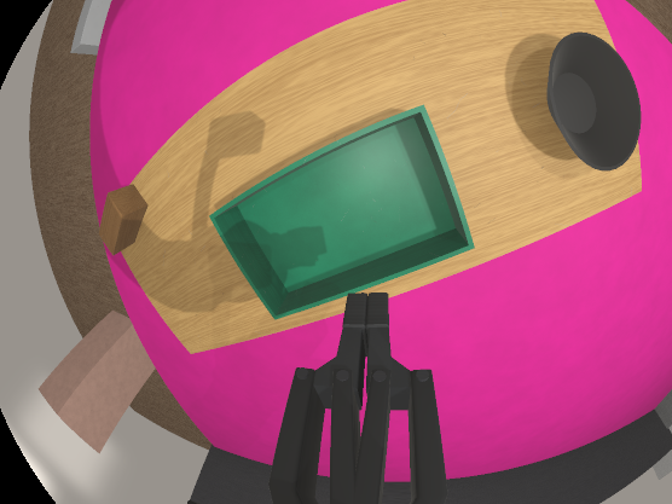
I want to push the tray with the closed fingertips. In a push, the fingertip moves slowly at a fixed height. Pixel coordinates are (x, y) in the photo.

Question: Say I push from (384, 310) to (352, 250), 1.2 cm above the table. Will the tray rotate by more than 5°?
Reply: No
